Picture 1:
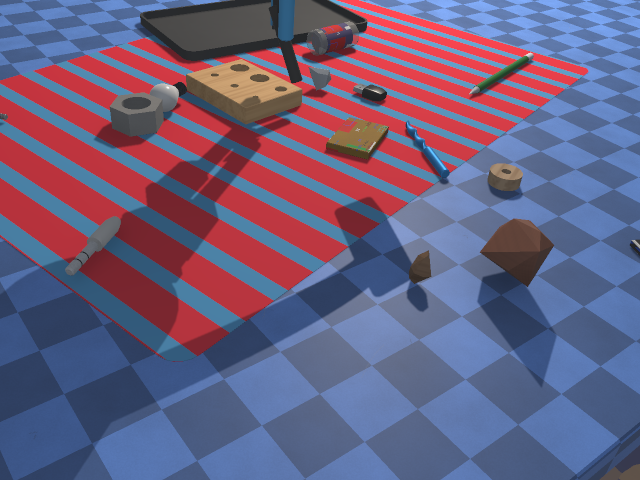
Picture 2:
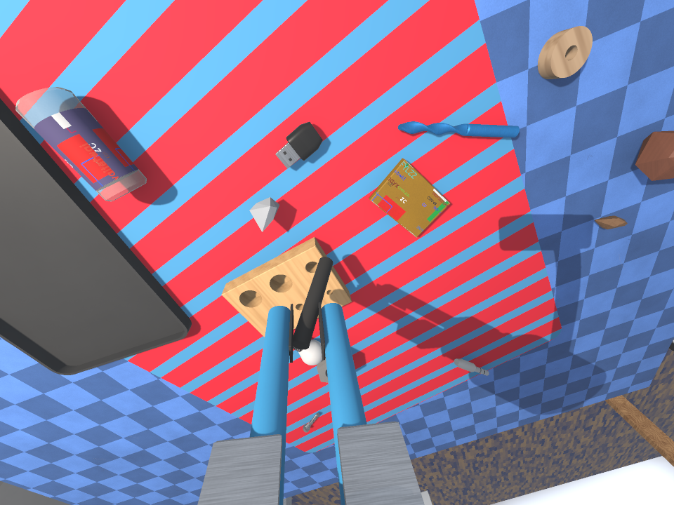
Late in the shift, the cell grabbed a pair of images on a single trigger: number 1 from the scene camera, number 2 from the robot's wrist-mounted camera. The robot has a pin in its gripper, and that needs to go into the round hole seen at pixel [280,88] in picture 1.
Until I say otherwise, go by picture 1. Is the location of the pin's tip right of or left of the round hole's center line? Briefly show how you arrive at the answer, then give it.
Tip at x=297, y=81, round hole at x=280, y=88
Gap along the axis ≈ 10.9 mm
Pushed straight in, it lands at x=296, y=92
Its miss has a component of 15.8 px right
Scale that way ≈ 1.09 px/mm
Offset = 15.8 / 1.09 = 14.5 mm
Answer: Right

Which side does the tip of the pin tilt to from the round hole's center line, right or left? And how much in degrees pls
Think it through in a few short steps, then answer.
Tip at x=297, y=81
50 mm back along its center line: x=280, y=26
If it were straight, that would be at x=299, y=26
The difference has a component of 19.6 px left
At about 1.15 px/mm, that's 19.6 / 1.15 = 17.0 mm
Its back end leans asin(17.0 / 50) = 20° that way, so its tip points right
Answer: Right, 20°

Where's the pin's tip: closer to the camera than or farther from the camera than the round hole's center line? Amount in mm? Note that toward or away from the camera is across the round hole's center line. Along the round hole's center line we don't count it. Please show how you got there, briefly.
Picture 1: tip at x=297, y=81, round hole at x=280, y=88
Picture 2: tip at x=326, y=261, round hole at x=312, y=267
Let g be the gap along the axis, d the offset away from picture 1's camera, and s the offset to the right in picture 1
s ≈ 14.4 mm
In picture 1 it looks 7.1 mm out along the axis: 0.91 g + 0.4 d - 0.01 s = 7.1
In picture 2 it looks 10.8 mm across the axis (right is positive): -0.96 d + 0.29 s = 10.8
Solving: g = 11.0 mm, d = -6.9 mm
Answer: Closer, 6.9 mm

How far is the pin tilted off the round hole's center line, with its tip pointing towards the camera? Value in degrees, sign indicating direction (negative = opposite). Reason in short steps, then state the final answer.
If it were straight, the pin would be seen about 67° from end-on
It's seen about 81° from end-on
Its back end leans 81 - 67 = 14° farther from the camera, so its tip points closer to the camera
Answer: 14
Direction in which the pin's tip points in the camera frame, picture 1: [0.29, 0.89, 0.36]
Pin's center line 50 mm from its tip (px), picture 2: x=308, y=318
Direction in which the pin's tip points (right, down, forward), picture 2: [0.21, -0.70, 0.68]
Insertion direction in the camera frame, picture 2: [-0.12, -0.50, 0.86]
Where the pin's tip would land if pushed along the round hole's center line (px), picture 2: x=325, y=254

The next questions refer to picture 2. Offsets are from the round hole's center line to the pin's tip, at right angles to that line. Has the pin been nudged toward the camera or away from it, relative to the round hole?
Toward it

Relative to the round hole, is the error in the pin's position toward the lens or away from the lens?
Toward the lens
